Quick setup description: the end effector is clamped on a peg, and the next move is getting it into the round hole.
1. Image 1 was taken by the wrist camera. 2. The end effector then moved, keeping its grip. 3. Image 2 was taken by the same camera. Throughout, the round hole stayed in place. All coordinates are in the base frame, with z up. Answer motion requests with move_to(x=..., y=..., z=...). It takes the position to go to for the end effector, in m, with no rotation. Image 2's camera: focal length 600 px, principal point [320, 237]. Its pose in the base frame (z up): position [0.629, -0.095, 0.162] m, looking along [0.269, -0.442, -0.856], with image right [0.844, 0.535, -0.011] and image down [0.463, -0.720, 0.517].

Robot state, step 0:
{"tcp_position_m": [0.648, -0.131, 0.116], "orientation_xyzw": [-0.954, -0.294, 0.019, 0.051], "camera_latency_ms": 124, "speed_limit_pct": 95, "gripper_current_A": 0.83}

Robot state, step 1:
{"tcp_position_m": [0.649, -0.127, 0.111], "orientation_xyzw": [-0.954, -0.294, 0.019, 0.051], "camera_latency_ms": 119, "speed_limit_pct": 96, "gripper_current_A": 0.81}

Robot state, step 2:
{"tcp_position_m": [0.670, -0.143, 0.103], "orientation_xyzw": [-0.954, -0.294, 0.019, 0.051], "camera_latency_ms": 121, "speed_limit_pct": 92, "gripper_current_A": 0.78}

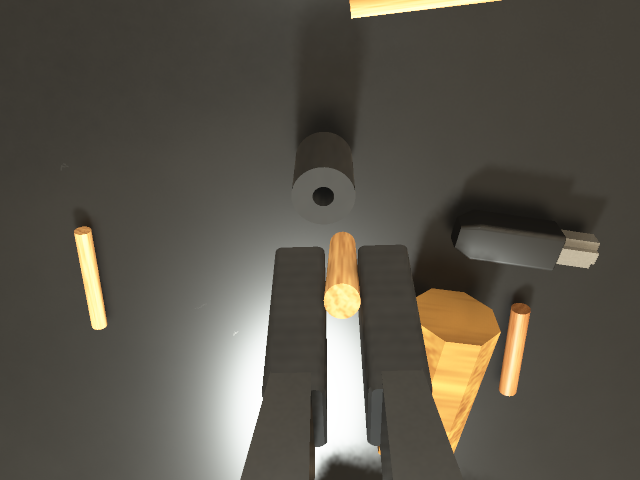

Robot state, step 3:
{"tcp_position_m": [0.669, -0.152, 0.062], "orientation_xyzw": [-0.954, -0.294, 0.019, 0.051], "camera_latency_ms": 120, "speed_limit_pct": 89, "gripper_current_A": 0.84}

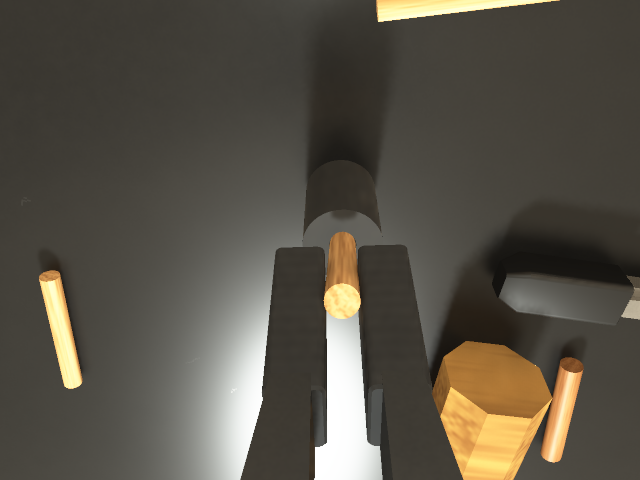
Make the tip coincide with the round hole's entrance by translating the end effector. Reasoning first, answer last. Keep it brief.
Now at [0.669, -0.152, 0.062]
Move by [0.002, -0.002, -0.004]
x: 0.669 + 0.002 = 0.671
y: -0.152 - 0.002 = -0.154
z: 0.062 - 0.004 = 0.058
Answer: move_to(x=0.671, y=-0.154, z=0.058)
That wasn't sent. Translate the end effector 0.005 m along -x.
move_to(x=0.664, y=-0.152, z=0.062)
